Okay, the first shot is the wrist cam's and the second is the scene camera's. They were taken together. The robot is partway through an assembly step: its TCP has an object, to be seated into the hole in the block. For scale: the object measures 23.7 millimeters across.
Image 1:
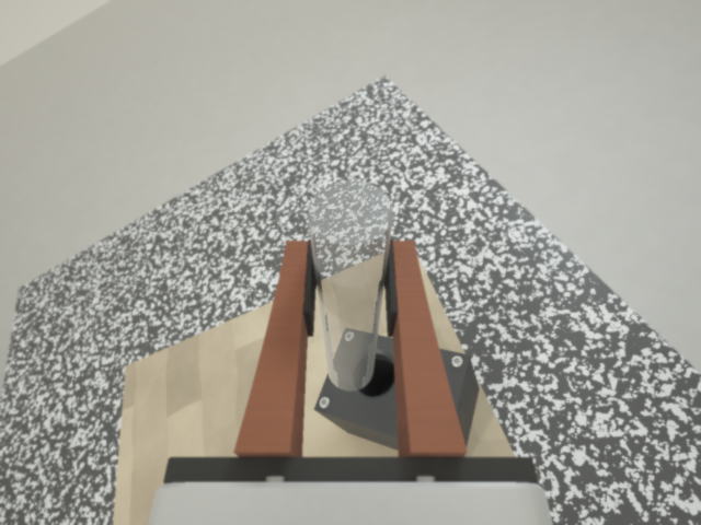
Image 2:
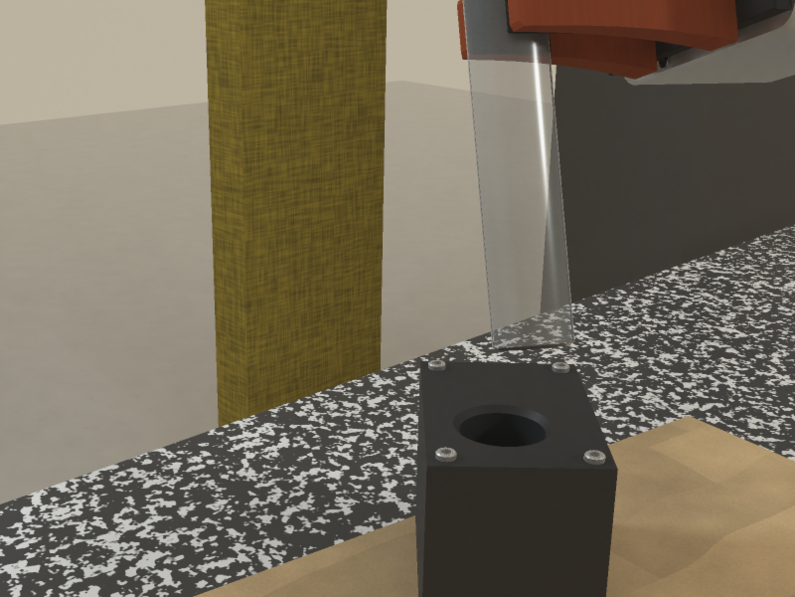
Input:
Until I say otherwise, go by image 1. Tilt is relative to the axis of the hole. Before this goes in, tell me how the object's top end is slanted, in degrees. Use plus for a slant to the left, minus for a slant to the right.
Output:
-19°

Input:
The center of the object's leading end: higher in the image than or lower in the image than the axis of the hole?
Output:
lower
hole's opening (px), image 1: (373, 373)
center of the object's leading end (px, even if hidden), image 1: (350, 369)
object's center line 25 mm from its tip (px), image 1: (350, 350)
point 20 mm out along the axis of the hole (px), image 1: (362, 361)
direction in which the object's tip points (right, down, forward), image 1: [0.00, 0.56, 0.83]
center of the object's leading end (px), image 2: (533, 347)
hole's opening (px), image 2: (502, 424)
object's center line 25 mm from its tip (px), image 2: (526, 260)
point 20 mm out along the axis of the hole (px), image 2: (506, 362)
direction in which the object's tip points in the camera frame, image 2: [0.09, 1.00, 0.01]
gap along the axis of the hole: 25.8 mm
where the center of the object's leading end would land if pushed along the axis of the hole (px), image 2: (528, 428)
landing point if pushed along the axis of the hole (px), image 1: (365, 384)
